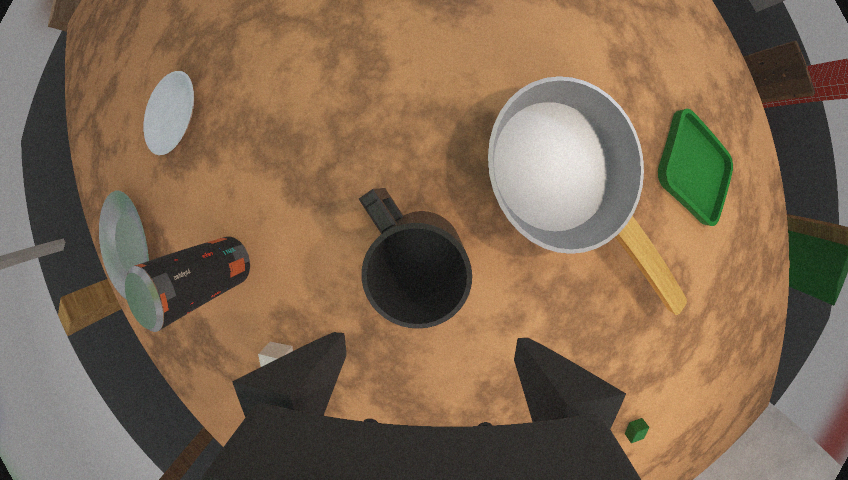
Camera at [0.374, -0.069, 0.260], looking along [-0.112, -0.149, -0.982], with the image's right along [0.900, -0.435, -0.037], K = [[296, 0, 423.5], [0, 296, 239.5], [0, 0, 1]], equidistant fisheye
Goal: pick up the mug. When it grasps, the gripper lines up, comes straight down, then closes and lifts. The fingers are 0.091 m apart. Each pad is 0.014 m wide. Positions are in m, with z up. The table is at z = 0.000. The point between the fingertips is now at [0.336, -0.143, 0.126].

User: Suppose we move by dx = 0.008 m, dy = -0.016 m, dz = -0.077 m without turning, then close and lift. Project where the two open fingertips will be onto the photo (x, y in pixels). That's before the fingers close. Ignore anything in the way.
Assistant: [392, 307] and [508, 309]

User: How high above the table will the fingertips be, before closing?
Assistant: 0.049 m

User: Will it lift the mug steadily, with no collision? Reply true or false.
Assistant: false

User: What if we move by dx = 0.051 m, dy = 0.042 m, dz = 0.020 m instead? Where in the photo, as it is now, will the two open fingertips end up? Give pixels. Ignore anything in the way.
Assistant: [385, 240] and [597, 245]

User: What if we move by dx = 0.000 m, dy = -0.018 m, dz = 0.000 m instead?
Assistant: [362, 369] and [525, 372]

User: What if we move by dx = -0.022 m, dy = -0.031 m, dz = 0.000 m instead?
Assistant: [343, 395] and [496, 401]

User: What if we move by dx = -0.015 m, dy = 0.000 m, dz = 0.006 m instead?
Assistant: [320, 357] and [492, 366]

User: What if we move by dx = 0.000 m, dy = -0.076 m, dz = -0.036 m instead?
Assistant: [413, 399] and [533, 396]

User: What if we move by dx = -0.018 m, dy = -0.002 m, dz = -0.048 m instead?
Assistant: [344, 320] and [474, 325]

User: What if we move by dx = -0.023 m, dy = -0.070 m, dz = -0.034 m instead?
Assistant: [382, 404] and [504, 406]

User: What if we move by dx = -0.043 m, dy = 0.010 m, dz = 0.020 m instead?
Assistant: [263, 368] and [434, 389]
